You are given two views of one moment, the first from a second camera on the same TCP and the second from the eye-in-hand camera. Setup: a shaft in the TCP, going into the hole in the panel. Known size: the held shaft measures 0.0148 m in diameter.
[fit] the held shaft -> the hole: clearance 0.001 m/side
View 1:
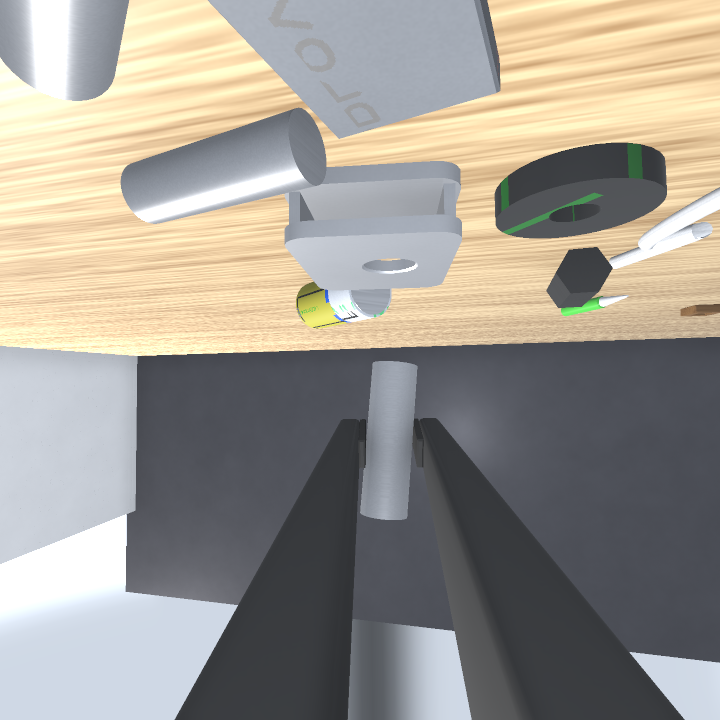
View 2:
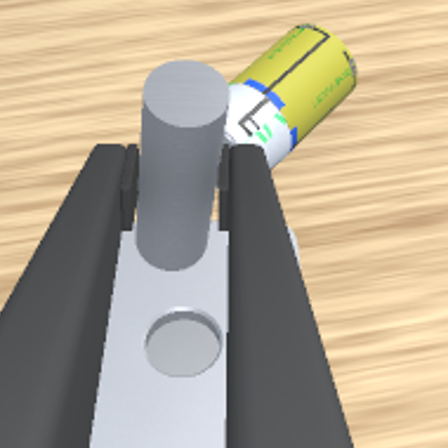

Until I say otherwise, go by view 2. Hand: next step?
Swing the shaft's rear end 5.0 deg left and 6.9 deg farther from the camera, pivoting on its tip. Move the shaft 1.0 mm right and 3.9 mm closer to the camera. Then slide it straight in.
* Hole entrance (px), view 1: [389, 266]
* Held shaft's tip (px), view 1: [394, 364]
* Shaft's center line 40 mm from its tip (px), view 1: [385, 489]
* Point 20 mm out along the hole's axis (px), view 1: [390, 327]
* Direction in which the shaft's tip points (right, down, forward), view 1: [0.09, -0.98, 0.16]
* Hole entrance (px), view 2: [182, 340]
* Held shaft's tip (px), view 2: [171, 239]
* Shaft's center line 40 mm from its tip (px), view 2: [183, 120]
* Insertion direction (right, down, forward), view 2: [0.01, 0.73, 0.68]
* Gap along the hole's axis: 32.1 mm
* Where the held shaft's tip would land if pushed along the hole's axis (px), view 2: [177, 326]
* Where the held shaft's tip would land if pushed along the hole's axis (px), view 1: [393, 269]
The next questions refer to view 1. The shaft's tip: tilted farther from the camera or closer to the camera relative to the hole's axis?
Farther
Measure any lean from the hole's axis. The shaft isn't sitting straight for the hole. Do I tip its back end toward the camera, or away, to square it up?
Away
